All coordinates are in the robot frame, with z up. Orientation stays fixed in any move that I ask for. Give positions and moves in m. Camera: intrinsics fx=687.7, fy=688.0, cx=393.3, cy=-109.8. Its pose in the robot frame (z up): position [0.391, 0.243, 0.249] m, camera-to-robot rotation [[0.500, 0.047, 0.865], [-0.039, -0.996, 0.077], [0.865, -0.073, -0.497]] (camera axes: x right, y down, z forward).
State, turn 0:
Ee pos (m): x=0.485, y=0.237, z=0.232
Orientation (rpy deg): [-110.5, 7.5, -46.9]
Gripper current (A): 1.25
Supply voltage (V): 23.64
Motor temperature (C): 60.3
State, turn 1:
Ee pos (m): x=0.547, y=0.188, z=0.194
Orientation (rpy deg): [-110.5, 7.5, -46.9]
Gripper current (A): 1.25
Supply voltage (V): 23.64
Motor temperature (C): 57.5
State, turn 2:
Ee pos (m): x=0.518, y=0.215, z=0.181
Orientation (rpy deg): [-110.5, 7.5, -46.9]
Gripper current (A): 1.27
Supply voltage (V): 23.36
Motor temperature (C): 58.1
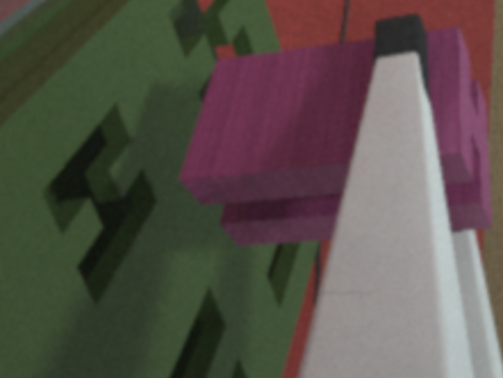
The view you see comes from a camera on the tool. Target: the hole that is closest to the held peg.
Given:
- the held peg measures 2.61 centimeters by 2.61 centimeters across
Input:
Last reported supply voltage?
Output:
23.36 V
